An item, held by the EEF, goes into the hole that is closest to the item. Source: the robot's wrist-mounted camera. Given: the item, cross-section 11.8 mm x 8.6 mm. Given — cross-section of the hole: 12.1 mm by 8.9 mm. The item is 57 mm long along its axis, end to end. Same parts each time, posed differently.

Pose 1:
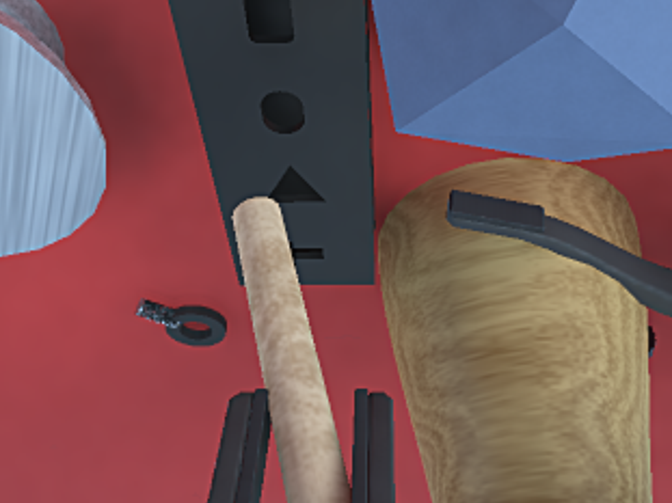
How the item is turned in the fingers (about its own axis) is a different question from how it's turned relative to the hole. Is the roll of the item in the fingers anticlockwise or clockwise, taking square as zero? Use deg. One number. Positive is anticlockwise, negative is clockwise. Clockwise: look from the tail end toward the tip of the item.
0
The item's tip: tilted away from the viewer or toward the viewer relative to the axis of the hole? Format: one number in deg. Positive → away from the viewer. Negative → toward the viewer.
+5
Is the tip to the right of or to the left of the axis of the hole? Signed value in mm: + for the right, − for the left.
-2
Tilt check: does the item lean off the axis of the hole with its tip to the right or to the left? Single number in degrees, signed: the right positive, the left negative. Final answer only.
-15

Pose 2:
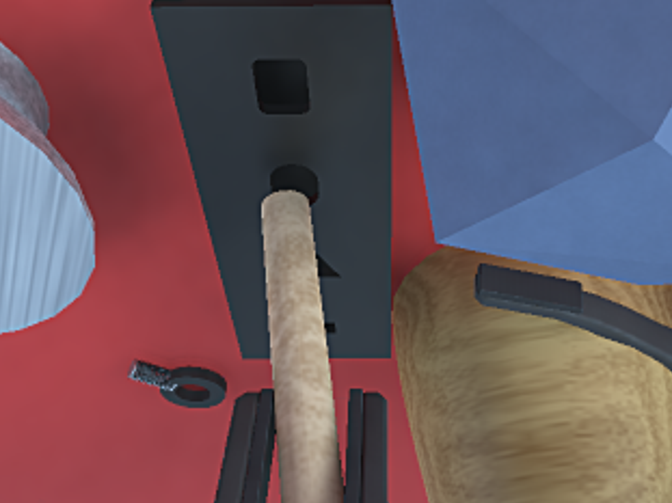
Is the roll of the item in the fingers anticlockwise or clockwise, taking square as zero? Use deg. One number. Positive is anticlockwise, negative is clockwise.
0
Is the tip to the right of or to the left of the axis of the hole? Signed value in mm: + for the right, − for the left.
-1
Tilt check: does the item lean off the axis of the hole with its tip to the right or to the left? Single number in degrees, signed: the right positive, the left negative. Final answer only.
-9

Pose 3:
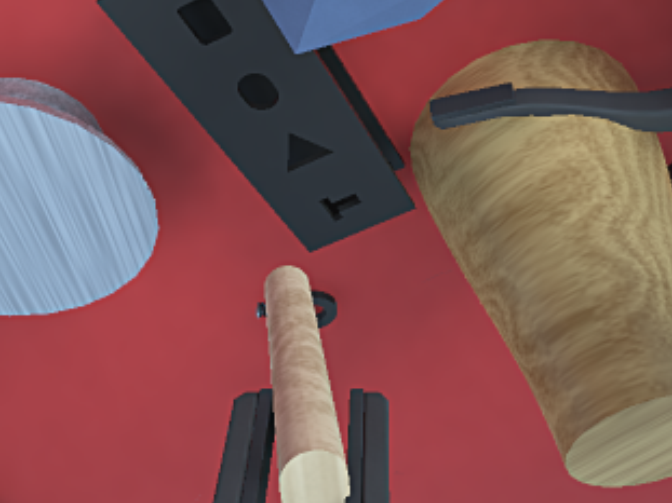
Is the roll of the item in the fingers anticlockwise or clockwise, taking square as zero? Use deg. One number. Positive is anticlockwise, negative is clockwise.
+5
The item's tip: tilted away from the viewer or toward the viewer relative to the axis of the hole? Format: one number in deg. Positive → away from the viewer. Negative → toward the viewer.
+26
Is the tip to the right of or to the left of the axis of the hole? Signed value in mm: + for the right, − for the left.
+4
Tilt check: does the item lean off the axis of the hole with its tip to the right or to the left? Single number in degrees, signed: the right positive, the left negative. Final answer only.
-1
